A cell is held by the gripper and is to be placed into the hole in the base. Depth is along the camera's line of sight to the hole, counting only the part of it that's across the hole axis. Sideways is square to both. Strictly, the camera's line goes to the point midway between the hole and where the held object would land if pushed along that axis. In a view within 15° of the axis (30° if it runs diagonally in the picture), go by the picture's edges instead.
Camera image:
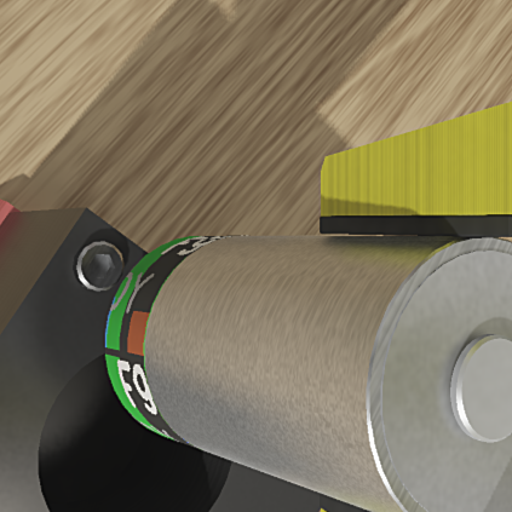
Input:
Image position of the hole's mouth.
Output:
(142, 448)

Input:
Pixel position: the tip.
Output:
(198, 336)

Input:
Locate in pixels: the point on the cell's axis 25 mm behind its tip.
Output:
(313, 356)

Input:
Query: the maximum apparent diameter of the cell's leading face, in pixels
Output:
204

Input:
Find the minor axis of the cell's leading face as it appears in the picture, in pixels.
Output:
176

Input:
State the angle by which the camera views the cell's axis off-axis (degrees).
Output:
30

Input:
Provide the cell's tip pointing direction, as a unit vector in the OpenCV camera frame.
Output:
[-0.58, 0.01, 0.81]

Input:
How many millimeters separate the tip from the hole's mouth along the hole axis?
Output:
9.5 mm

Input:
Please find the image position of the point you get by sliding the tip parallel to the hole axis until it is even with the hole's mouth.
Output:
(166, 330)

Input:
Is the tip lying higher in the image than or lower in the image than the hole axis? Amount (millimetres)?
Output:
15.8 mm higher

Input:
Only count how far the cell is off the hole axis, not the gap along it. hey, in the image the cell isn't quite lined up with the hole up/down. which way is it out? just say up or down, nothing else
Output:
up

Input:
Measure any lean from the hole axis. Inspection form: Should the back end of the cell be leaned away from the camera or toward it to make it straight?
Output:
The back end should be leaned 2° toward the camera.

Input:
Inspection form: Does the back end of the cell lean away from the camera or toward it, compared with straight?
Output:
The back end leans 2° away from the camera.

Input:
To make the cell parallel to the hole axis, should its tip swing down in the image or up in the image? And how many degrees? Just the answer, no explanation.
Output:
1° up
